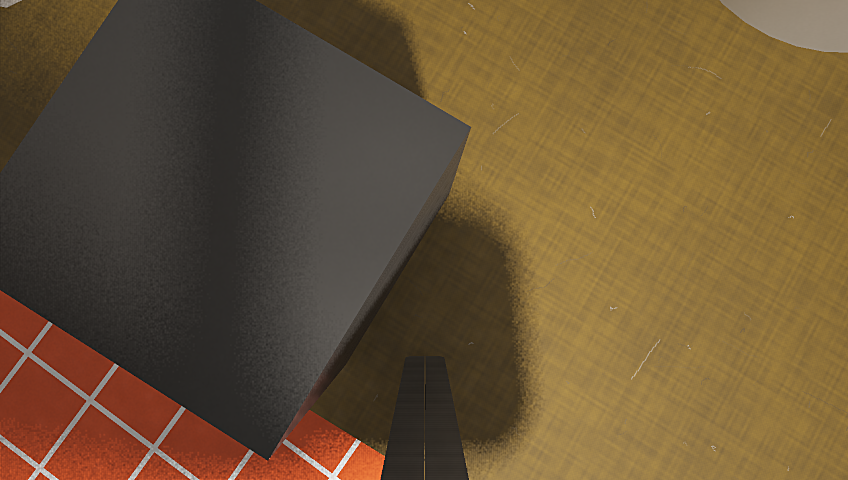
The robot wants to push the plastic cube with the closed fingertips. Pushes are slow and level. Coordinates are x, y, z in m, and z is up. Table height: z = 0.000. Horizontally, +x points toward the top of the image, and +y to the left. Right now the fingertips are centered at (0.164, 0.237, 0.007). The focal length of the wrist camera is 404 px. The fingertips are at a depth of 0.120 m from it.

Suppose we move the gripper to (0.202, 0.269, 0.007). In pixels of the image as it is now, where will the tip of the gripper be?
(320, 234)

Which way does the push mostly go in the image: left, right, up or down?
up

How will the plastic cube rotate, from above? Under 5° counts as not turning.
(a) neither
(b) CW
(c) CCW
a

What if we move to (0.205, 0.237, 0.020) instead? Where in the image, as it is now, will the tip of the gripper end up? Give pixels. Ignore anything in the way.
(424, 220)
